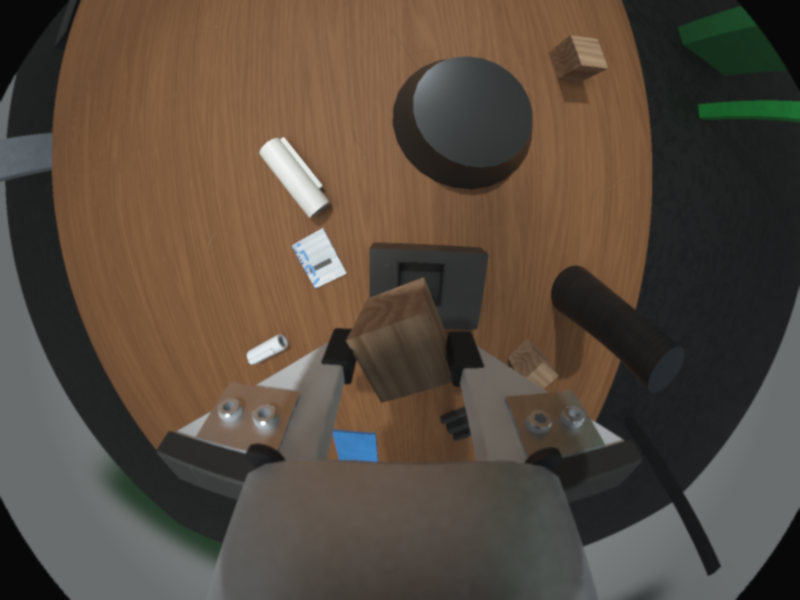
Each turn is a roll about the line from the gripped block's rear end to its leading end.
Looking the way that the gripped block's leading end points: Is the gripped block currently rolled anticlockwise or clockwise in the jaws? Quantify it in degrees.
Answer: Anticlockwise, 24.3°
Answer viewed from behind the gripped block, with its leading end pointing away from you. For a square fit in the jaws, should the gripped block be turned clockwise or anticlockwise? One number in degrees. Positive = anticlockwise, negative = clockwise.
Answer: -24.3
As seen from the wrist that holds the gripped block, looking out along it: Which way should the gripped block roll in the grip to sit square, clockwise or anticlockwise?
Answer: Clockwise
